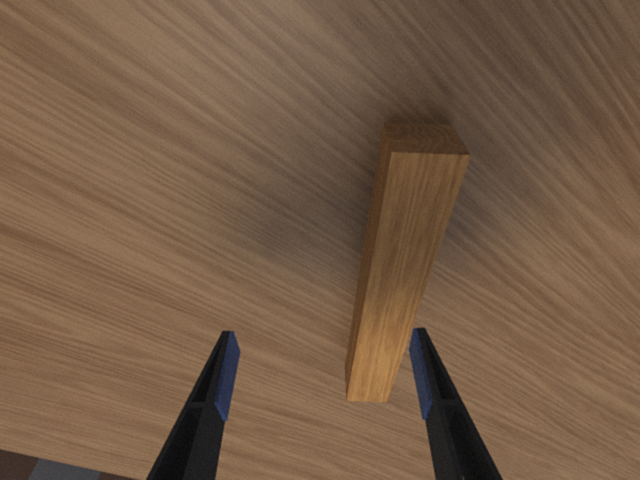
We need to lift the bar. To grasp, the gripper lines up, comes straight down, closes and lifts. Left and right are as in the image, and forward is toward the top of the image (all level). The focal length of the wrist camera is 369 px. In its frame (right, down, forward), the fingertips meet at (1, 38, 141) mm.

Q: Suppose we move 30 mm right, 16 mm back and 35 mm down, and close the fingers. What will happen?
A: It's held firmly, and lifts cleanly.
